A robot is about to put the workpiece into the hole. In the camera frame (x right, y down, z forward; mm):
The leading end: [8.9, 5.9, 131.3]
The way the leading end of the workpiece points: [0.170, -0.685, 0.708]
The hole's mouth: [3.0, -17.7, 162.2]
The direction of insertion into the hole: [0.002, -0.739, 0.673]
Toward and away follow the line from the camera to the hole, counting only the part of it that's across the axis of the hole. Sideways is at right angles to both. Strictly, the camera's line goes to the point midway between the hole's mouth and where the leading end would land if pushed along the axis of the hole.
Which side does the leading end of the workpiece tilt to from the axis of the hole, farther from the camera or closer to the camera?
farther

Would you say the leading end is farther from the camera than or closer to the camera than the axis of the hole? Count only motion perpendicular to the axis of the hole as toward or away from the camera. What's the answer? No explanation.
closer

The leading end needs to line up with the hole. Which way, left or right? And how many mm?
left, 6.4 mm

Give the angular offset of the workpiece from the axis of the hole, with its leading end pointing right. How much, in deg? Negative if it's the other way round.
9
